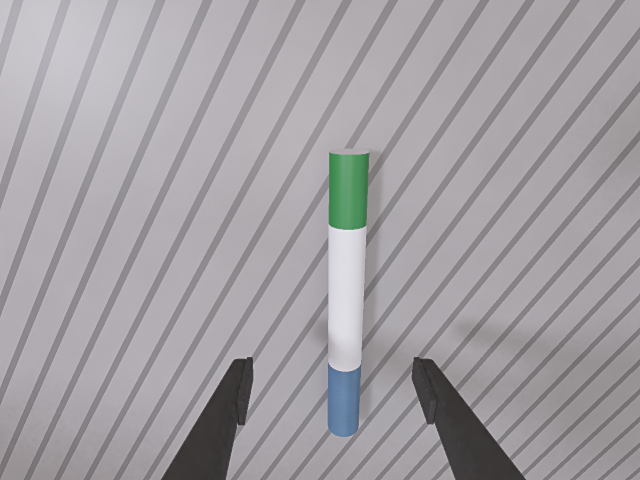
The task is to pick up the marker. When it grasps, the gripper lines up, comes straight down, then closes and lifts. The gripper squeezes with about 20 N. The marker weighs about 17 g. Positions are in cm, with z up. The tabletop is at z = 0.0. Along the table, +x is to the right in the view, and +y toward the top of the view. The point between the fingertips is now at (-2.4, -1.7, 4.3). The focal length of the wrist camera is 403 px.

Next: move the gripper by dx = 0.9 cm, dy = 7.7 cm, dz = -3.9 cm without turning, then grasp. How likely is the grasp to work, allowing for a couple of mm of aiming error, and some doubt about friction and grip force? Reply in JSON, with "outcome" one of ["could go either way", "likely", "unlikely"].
{"outcome": "likely"}

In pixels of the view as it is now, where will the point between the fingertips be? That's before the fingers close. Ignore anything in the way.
(352, 148)
